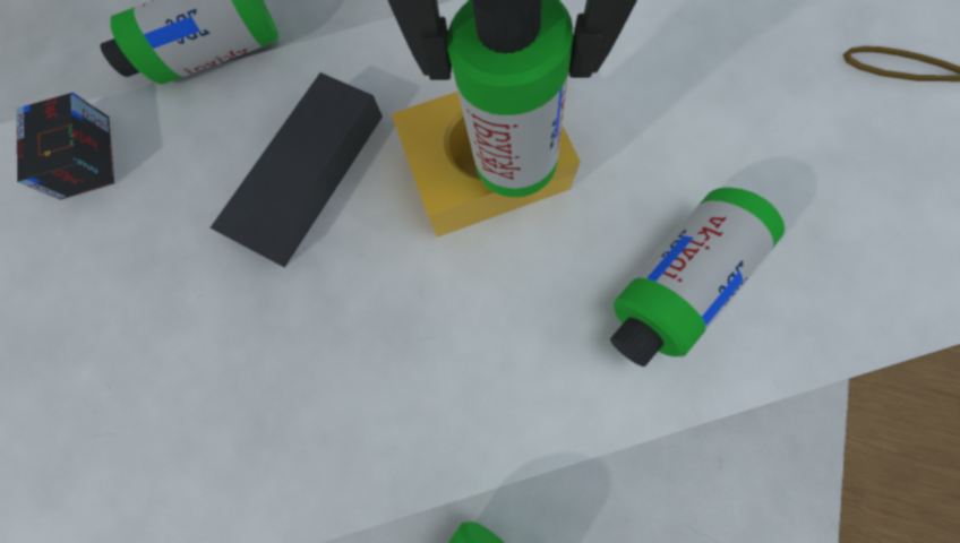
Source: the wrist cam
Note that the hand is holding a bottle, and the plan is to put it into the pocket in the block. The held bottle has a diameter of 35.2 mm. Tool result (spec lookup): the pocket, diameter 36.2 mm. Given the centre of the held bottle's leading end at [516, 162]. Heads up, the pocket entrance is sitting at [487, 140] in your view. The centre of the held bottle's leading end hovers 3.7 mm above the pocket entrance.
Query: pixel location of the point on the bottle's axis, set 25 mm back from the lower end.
[514, 128]
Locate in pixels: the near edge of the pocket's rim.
[486, 176]
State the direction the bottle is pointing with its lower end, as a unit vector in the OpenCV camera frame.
[0.12, 0.27, 0.96]
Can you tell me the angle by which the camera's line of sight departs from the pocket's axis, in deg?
32
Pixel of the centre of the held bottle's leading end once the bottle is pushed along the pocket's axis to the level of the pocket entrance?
[516, 167]
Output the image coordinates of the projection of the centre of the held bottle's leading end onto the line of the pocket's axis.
[487, 135]
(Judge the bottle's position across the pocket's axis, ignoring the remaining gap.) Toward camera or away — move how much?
14 mm away from the camera.
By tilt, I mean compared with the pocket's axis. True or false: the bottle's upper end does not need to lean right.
false
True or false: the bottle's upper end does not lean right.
true
